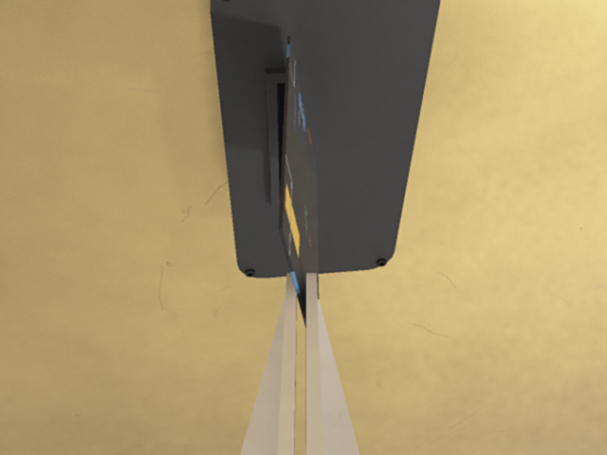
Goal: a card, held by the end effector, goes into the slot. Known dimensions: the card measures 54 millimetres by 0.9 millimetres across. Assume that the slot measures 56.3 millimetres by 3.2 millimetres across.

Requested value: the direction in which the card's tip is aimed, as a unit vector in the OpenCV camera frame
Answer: [0.01, -0.70, 0.72]

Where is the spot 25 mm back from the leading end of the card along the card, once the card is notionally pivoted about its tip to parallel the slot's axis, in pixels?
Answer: (312, 156)

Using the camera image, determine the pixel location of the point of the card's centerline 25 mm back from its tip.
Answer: (303, 153)

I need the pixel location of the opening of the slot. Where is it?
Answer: (282, 147)

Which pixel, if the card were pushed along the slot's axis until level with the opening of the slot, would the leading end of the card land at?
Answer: (302, 103)

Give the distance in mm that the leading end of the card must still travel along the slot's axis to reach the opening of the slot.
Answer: 2.9 mm

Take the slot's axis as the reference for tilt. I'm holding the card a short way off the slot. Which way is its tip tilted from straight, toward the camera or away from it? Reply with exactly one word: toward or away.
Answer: away

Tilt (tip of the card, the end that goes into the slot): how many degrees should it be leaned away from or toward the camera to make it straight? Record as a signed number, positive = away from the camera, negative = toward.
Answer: -4°

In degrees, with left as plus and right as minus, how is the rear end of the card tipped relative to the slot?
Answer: +6°

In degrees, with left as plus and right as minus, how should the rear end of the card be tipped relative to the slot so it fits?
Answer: -6°

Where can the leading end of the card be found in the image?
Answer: (303, 108)

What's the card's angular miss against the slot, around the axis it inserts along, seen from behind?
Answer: 10 degrees counterclockwise

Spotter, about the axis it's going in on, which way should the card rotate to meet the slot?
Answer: Clockwise

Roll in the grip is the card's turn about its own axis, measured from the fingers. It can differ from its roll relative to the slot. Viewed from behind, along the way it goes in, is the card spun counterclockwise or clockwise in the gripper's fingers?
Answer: counterclockwise

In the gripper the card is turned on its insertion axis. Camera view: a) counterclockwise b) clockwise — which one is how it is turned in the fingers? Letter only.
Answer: a

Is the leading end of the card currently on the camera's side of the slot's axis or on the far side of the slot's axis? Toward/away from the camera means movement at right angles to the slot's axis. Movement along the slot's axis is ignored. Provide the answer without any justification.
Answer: Camera's side
